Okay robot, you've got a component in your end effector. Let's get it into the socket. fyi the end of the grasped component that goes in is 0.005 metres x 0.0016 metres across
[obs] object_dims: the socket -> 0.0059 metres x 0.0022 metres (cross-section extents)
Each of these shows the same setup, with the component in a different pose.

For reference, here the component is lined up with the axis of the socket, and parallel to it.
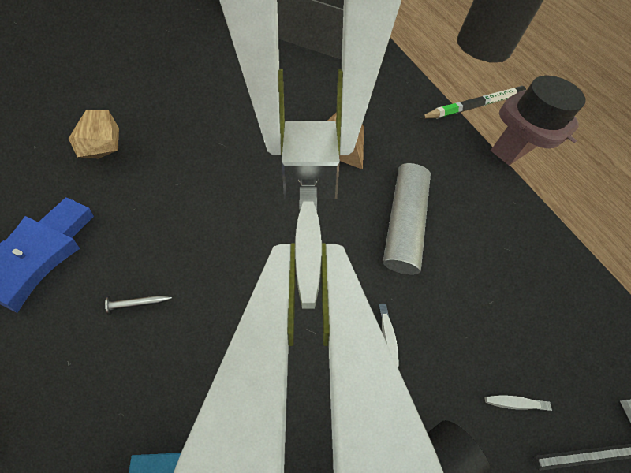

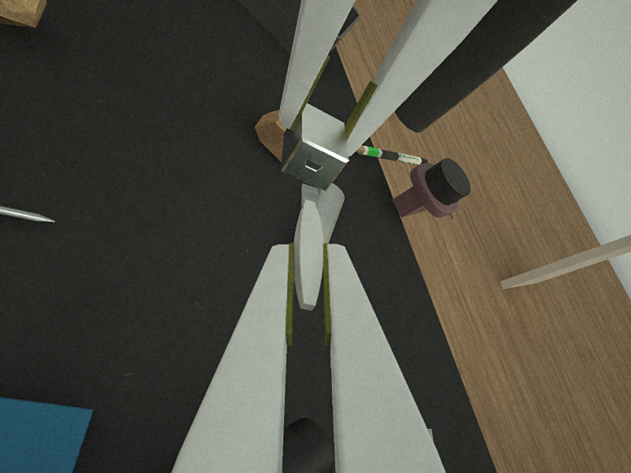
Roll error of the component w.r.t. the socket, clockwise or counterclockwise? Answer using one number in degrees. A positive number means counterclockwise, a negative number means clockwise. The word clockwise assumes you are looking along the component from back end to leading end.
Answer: 8
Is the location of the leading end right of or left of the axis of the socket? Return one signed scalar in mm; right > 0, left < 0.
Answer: -1.2
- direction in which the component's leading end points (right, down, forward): [-0.01, -0.74, 0.67]

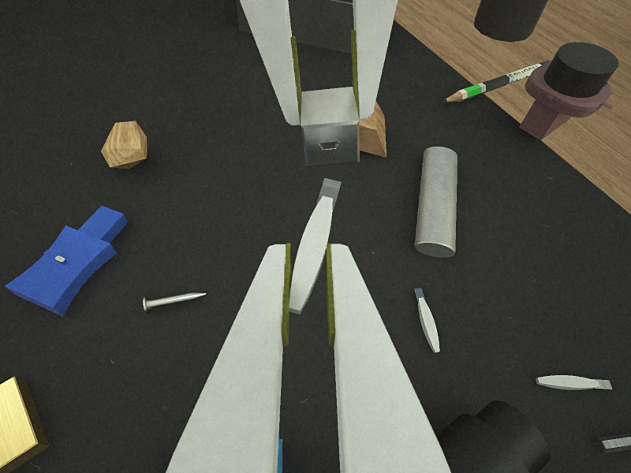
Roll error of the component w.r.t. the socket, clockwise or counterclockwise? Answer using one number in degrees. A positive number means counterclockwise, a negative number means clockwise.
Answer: -12
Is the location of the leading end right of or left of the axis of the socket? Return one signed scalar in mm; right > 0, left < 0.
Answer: 0.3
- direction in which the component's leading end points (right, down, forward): [0.24, -0.80, 0.55]

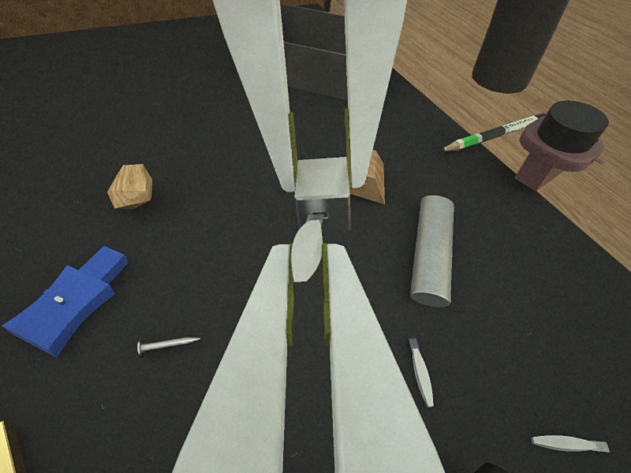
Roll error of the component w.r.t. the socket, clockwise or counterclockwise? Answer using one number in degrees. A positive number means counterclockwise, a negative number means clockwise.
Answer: 3
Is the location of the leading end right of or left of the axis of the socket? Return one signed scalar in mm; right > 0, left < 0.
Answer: -1.5
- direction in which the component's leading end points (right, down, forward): [0.09, -0.37, 0.93]

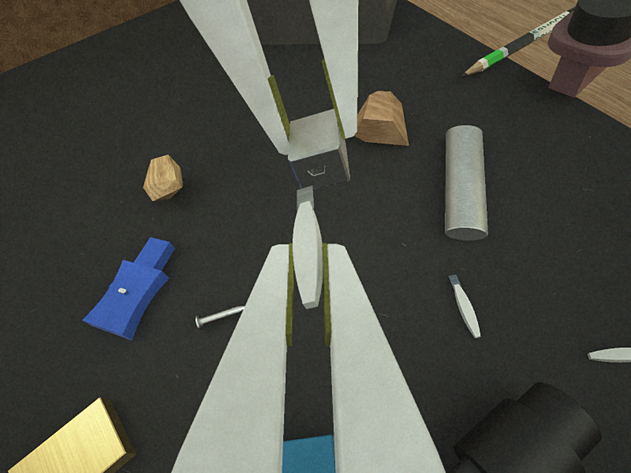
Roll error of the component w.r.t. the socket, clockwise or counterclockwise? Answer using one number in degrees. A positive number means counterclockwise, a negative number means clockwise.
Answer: 2
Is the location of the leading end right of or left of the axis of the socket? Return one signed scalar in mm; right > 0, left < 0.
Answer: -3.8
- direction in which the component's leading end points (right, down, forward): [-0.04, -0.71, 0.70]

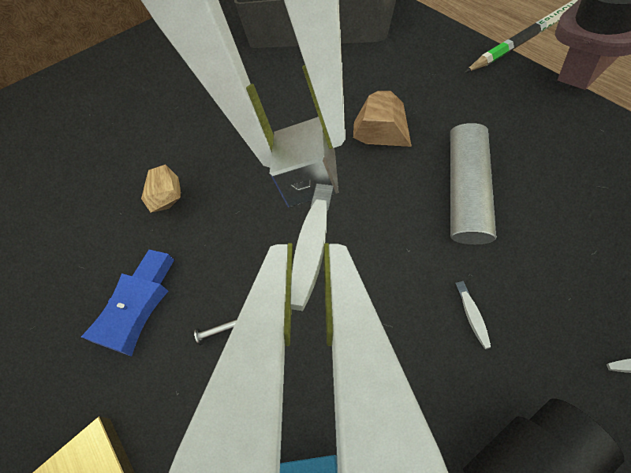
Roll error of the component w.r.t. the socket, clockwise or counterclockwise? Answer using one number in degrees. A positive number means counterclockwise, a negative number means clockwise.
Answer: -20
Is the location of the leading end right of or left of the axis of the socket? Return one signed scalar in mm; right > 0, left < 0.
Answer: 6.7
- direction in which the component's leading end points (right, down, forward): [0.17, -0.75, 0.64]

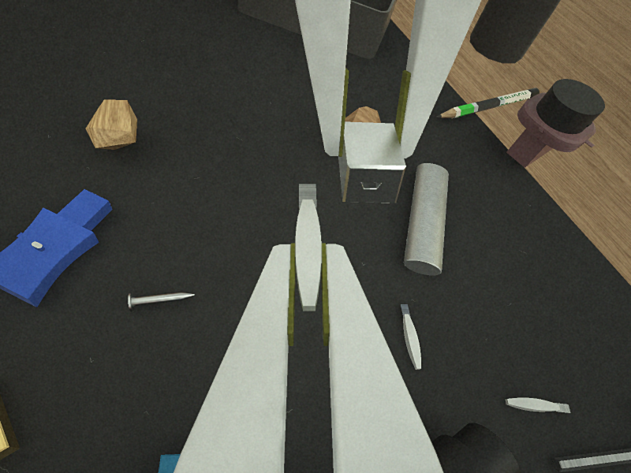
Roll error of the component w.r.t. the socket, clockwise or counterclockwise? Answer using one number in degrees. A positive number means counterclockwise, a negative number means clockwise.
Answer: 2
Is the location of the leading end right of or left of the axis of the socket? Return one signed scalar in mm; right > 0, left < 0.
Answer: -18.8
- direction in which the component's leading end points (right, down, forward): [-0.02, -0.76, 0.65]

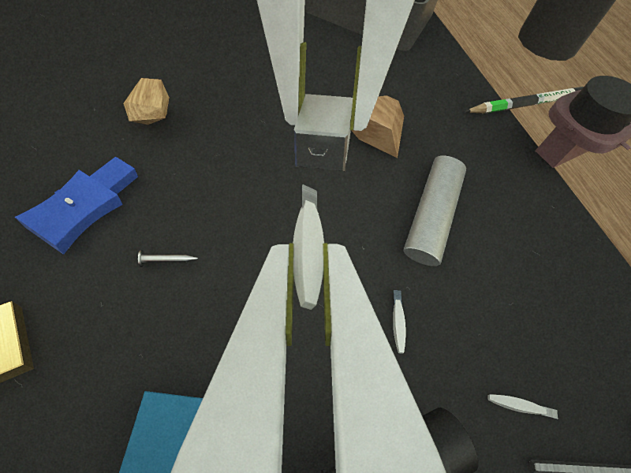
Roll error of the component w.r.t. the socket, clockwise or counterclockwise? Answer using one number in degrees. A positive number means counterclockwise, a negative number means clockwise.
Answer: -30
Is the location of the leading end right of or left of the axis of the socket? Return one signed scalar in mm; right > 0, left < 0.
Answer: -0.2
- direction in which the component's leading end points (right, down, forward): [-0.01, -0.72, 0.69]
